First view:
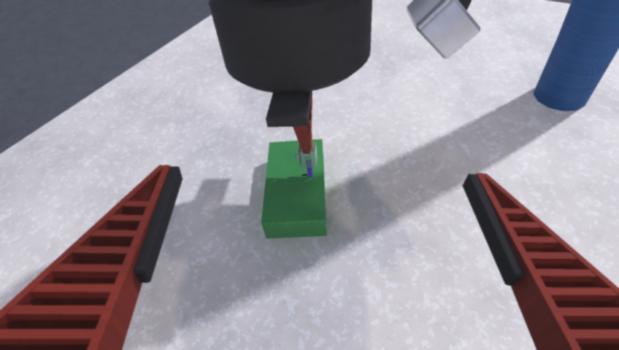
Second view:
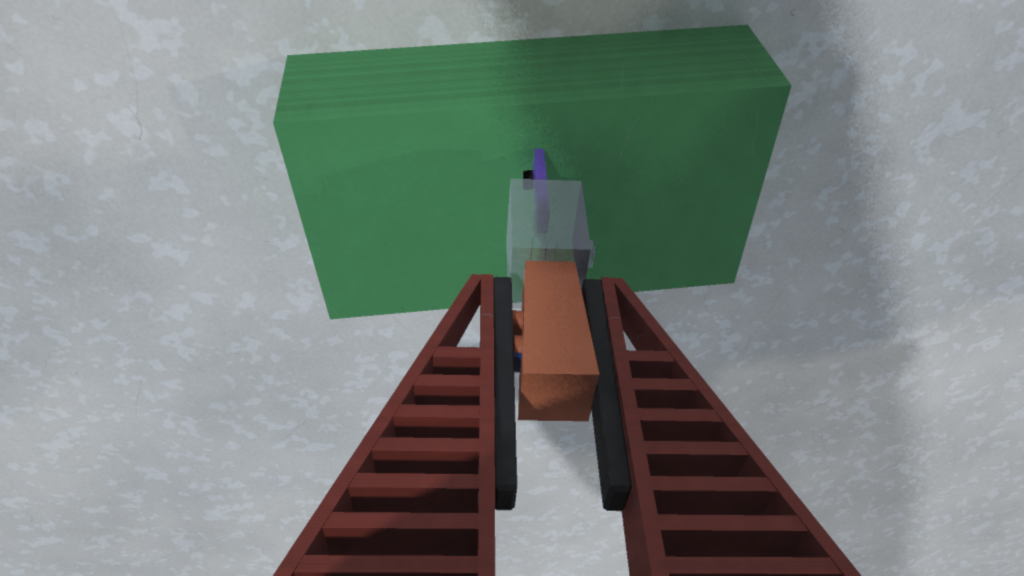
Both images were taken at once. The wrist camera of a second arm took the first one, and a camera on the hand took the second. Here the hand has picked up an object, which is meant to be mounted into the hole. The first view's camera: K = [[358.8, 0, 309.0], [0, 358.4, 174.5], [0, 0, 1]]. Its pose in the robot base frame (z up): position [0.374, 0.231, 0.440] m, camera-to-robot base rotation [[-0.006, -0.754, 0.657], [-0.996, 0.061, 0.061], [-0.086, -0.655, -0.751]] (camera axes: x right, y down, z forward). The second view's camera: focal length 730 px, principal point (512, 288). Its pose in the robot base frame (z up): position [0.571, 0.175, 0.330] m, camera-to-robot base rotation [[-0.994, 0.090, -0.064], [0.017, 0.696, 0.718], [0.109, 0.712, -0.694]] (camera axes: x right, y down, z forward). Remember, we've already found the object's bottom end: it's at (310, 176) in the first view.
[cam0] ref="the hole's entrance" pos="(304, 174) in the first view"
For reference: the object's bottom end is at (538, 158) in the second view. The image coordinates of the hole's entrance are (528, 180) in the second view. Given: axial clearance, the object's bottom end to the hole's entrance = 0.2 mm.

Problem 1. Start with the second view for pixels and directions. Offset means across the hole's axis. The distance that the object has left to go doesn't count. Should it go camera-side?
No.
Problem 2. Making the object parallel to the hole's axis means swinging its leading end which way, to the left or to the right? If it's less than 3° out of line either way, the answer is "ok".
Left
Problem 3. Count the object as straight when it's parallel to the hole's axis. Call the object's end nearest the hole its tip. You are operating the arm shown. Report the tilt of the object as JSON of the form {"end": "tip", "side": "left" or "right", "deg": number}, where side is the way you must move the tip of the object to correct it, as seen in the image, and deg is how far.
{"end": "tip", "side": "left", "deg": 5}
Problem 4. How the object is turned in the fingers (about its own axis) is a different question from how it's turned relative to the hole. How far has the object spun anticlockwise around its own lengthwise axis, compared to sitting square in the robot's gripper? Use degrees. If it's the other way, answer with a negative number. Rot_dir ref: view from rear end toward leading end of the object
0
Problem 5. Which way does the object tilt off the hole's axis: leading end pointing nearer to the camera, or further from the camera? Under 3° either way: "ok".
ok
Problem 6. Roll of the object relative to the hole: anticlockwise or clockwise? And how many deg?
4° clockwise
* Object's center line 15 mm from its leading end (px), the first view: (308, 161)
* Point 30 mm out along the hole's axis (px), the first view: (300, 147)
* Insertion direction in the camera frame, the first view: [0.09, 0.65, 0.75]
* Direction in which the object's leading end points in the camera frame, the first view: [0.08, 0.72, 0.69]
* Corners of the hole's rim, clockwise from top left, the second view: (523, 170), (533, 169), (533, 189), (523, 190)
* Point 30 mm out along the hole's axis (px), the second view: (554, 306)
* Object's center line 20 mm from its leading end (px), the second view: (544, 237)
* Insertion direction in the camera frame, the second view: [-0.11, -0.71, 0.69]
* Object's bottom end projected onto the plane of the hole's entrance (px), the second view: (538, 157)
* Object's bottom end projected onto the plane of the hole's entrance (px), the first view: (310, 176)
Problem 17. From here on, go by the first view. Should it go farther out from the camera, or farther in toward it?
Farther out from the camera, 2 mm.
